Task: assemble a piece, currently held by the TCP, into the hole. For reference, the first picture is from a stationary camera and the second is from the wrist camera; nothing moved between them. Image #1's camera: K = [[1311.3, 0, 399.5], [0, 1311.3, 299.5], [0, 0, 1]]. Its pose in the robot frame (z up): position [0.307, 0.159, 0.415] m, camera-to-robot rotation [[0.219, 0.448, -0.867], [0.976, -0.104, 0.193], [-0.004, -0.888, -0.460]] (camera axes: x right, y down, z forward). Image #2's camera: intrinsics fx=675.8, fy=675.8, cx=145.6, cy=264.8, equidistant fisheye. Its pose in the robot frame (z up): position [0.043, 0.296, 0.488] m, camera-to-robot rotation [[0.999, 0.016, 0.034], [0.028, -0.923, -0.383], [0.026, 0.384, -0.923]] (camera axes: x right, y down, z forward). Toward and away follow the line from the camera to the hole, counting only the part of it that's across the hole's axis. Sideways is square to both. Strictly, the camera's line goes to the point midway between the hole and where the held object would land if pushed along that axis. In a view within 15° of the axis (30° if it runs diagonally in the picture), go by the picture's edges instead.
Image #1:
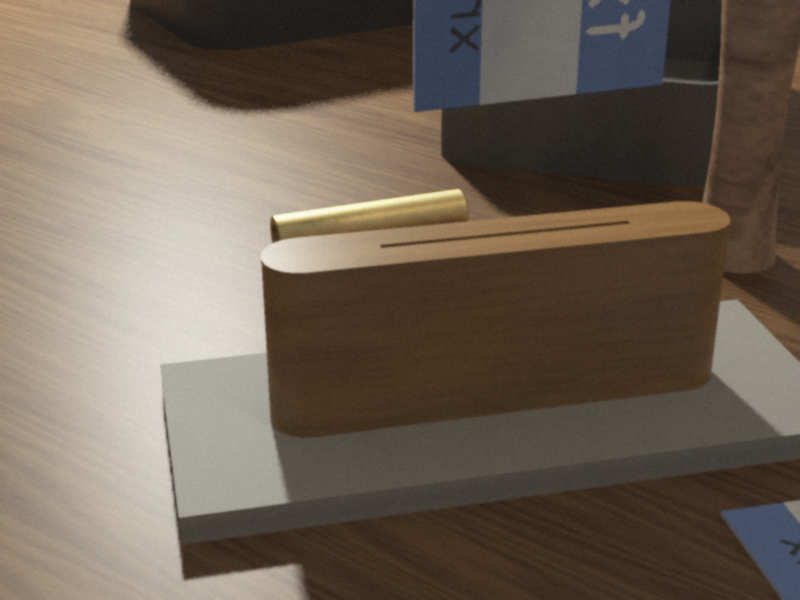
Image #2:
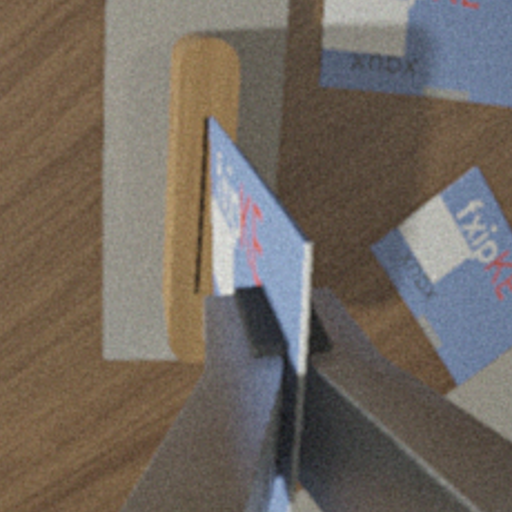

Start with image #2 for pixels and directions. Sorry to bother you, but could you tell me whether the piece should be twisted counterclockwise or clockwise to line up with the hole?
Clockwise
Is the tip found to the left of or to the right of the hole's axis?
right
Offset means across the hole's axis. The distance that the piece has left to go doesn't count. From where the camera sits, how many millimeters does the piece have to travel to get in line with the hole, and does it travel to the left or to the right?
2.1 mm, to the left
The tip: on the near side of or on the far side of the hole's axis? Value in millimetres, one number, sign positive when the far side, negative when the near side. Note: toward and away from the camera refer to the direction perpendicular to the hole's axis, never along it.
-5.7
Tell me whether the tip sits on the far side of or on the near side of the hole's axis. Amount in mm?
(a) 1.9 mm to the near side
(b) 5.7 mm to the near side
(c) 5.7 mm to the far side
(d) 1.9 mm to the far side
b
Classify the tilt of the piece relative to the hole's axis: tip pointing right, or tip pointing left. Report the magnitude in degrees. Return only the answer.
1° left
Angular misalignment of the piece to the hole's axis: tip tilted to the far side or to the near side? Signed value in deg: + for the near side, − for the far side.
0
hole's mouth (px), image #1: [507, 234]
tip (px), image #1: [540, 97]
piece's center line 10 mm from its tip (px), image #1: [543, 49]
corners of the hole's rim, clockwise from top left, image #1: [382, 244], [624, 220], [627, 223], [384, 247]
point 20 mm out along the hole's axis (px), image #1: [510, 144]
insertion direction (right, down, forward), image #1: [0.00, 0.89, 0.46]
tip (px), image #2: [214, 222]
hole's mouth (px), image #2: [201, 209]
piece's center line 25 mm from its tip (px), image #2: [230, 259]
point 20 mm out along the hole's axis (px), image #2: [209, 232]
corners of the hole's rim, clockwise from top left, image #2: [203, 119], [209, 119], [199, 291], [194, 291]
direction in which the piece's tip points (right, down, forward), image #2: [-0.04, -0.39, 0.92]
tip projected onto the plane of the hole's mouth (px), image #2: [202, 189]
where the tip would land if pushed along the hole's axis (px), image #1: [534, 231]
